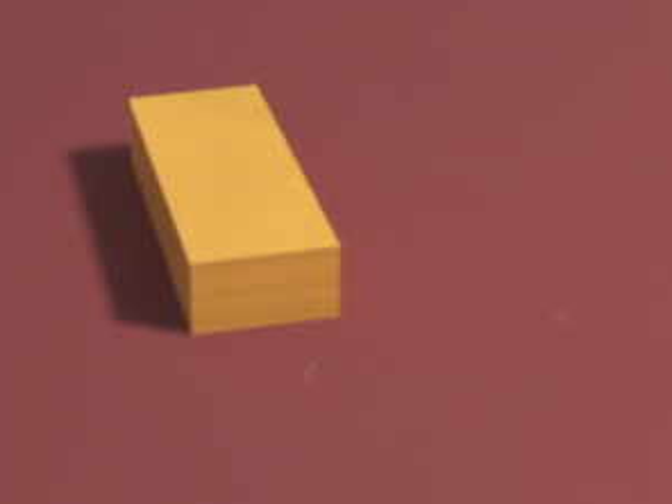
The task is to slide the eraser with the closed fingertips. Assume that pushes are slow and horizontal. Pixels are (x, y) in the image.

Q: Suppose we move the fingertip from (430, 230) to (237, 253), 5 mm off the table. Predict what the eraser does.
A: It slides, and turns clockwise by about 35° (seen from above).
